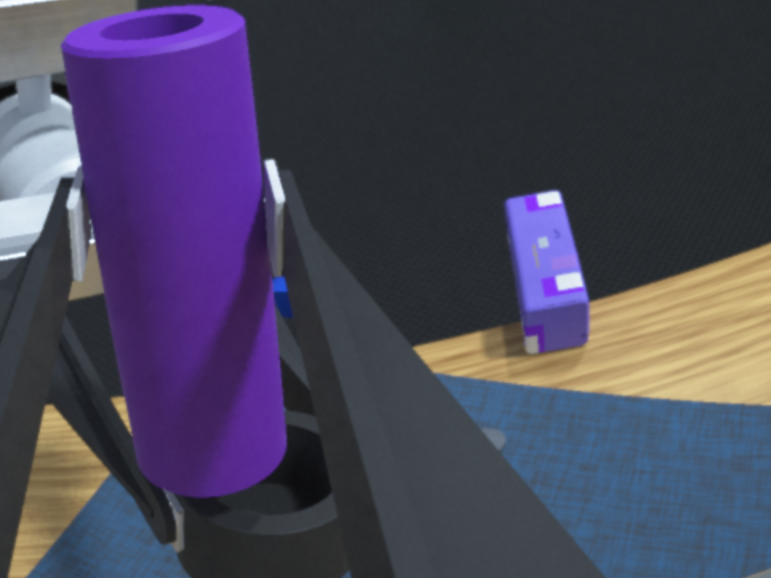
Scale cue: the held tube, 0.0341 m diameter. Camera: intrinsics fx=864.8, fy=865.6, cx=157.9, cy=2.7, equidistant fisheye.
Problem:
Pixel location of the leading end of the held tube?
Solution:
(211, 446)

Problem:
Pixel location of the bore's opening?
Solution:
(270, 466)

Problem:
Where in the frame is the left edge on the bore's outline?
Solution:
(197, 466)

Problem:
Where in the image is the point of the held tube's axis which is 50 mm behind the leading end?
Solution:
(184, 259)

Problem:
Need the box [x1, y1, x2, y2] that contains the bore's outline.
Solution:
[197, 423, 342, 514]

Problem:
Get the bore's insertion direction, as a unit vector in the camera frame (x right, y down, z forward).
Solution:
[0.04, 0.98, 0.19]

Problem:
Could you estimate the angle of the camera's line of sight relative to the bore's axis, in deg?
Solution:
48 deg

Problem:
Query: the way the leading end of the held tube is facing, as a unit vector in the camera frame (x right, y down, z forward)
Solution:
[0.13, 0.97, 0.19]

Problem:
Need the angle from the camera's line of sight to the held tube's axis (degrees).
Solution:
49 deg

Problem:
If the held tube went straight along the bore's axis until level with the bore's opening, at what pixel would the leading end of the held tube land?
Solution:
(211, 481)

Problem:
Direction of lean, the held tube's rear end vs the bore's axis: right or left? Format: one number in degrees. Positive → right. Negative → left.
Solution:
-6

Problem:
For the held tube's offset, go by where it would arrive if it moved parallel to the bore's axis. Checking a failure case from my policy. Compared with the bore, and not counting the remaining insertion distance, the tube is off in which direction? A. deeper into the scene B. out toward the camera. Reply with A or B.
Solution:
B

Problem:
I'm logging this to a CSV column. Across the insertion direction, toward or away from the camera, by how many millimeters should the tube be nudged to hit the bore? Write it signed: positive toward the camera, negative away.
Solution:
-6

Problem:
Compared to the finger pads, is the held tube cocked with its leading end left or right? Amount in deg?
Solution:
right, 6 deg

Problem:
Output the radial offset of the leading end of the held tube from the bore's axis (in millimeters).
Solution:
15 mm
